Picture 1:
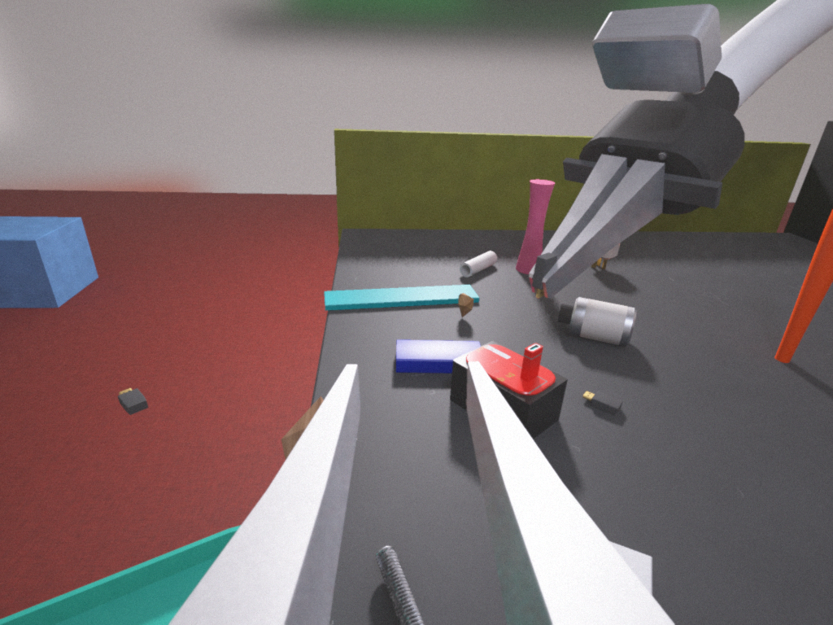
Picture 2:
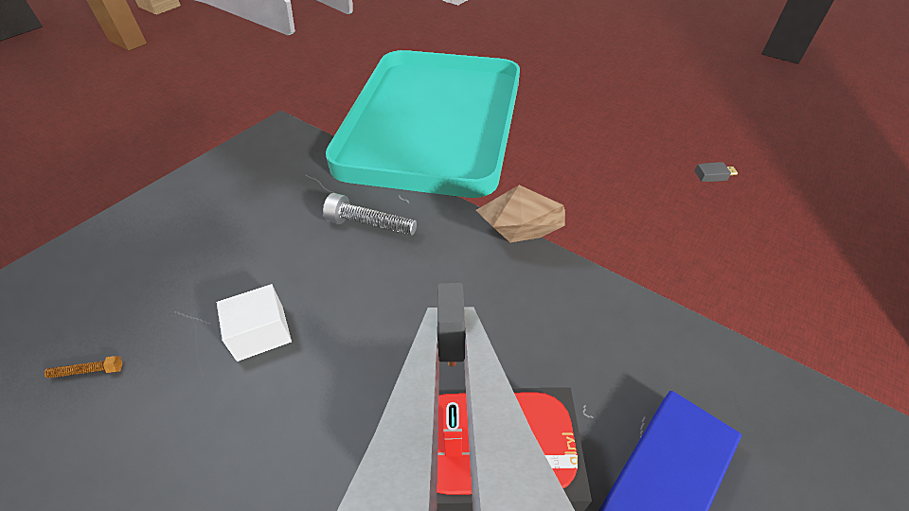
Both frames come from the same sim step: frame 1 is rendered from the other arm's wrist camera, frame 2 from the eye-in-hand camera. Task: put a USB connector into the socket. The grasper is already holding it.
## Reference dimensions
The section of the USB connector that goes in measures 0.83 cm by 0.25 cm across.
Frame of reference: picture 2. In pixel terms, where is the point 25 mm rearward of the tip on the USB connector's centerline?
[450, 304]
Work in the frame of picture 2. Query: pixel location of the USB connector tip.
[451, 354]
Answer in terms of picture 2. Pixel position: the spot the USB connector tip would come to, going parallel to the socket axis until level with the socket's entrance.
[452, 408]
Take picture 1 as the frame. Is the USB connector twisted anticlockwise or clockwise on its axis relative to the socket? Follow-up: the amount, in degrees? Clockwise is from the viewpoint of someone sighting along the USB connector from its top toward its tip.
0°
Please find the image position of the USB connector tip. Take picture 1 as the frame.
[540, 296]
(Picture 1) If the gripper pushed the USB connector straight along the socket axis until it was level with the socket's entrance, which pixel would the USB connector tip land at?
[531, 348]
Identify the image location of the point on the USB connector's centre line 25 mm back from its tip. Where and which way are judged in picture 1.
[547, 257]
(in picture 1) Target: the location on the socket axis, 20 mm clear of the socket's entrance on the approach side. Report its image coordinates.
[538, 320]
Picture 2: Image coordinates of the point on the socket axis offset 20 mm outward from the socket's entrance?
[452, 390]
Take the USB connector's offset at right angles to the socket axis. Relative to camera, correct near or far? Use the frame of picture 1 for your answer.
Far
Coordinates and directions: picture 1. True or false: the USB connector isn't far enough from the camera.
True
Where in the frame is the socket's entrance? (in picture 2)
[452, 416]
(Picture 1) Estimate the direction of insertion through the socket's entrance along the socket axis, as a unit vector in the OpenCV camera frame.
[-0.04, 0.89, 0.45]
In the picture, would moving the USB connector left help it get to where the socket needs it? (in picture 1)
No
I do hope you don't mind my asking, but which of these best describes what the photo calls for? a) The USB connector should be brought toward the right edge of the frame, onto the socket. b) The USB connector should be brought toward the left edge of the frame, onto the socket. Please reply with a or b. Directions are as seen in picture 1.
a
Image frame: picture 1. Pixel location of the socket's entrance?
[534, 347]
